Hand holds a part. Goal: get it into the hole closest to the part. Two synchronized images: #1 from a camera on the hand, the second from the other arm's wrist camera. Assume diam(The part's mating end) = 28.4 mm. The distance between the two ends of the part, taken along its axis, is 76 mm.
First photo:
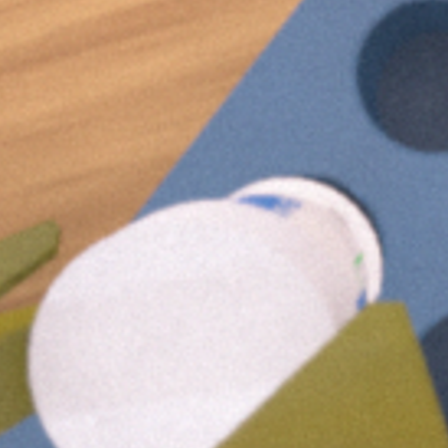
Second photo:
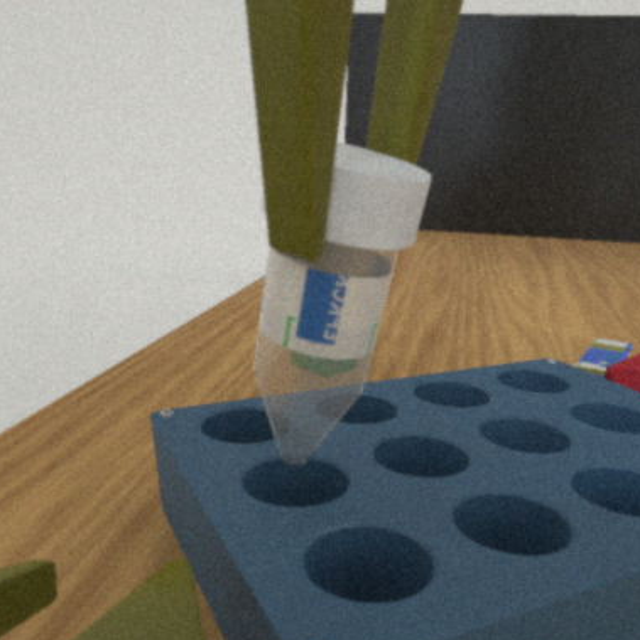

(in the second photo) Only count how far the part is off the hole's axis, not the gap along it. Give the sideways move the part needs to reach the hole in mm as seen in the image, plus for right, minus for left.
+0.8 mm
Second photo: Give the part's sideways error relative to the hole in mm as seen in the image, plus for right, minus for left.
-0.8 mm
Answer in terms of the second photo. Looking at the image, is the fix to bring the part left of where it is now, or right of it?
The fix is to bring it right.
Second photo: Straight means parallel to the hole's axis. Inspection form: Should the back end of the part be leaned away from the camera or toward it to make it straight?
The back end should be leaned 8° away from the camera.
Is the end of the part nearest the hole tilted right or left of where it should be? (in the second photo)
left
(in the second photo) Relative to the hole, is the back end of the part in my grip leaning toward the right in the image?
Yes
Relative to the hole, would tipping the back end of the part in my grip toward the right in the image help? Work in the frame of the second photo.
No
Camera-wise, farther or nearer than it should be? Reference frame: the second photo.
Farther
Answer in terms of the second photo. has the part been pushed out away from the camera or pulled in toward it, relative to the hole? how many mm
pushed out away from the camera, 5.5 mm
